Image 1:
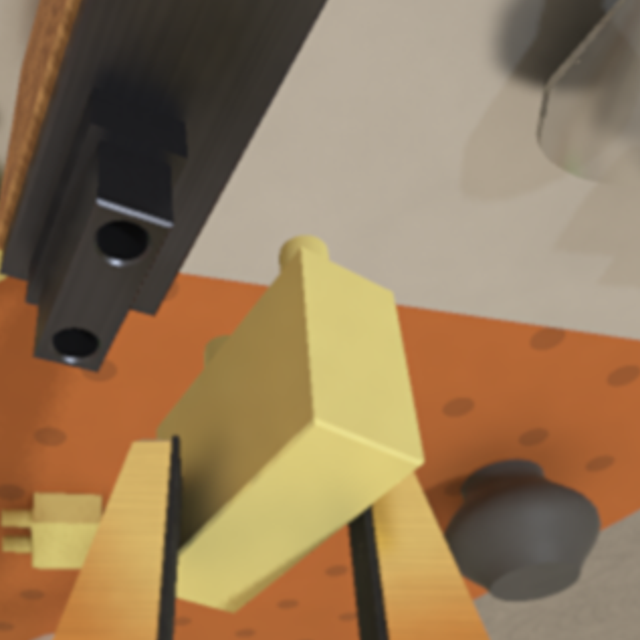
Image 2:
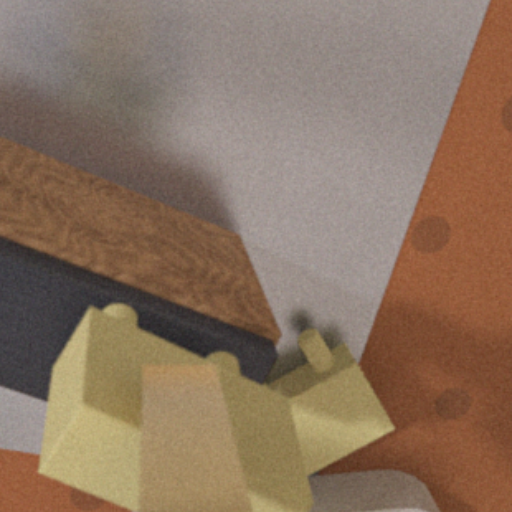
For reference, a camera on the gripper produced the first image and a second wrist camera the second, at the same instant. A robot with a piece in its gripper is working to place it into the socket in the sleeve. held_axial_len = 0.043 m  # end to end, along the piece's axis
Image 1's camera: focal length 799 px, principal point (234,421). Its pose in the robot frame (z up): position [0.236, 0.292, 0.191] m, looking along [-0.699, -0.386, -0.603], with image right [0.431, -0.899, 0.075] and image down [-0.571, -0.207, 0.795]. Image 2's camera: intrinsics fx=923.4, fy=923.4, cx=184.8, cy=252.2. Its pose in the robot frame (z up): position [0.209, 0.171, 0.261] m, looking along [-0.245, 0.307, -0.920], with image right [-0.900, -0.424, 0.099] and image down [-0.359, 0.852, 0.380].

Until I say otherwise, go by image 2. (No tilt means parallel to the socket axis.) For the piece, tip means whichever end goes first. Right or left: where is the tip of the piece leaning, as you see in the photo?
right

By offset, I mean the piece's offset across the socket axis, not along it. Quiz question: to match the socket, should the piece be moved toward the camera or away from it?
Away from it

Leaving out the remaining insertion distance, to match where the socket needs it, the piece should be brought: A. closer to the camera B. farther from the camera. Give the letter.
B

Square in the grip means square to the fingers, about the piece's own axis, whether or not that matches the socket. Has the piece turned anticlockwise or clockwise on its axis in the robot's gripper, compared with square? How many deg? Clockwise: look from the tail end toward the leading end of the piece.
Clockwise, 29°

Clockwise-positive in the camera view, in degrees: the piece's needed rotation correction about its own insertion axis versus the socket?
-5°

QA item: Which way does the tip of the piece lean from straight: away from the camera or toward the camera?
The tip leans 4° toward the camera.
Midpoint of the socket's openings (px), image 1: (97,297)
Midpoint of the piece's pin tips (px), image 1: (262,303)
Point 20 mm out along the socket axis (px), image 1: (93,398)
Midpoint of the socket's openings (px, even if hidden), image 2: (159,450)
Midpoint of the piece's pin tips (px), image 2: (170,342)
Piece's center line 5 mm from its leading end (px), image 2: (171,356)
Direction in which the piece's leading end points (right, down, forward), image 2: [-0.05, -0.46, 0.89]
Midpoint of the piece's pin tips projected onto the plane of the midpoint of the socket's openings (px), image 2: (170,341)
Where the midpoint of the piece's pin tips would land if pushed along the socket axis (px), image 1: (262,301)
